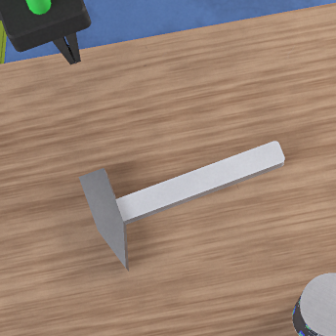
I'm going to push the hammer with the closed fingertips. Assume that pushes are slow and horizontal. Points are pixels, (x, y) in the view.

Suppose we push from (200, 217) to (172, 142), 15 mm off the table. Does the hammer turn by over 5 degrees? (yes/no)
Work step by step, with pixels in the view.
In the view, it goes mostly up.
The center of mass is at (116, 209).
The push's line passes right of the center of mass.
Pushing up, right of the center of mass, turns it counterclockwise.
Answer: yes
